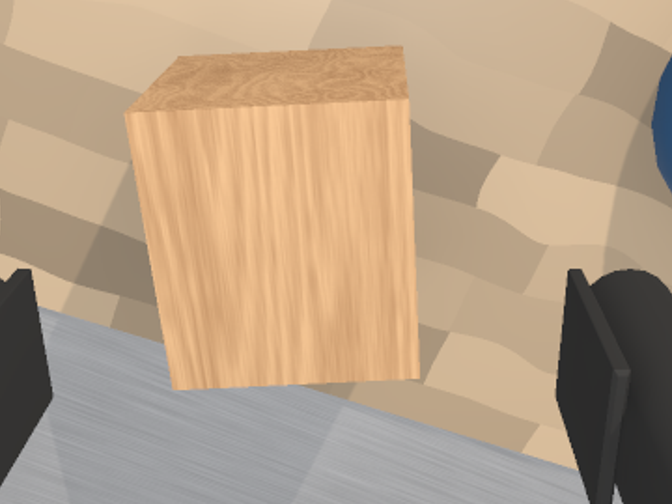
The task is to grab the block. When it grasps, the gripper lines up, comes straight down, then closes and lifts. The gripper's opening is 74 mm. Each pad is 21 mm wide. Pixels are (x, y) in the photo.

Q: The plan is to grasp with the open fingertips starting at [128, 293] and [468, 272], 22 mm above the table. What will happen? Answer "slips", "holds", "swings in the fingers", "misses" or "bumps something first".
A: holds
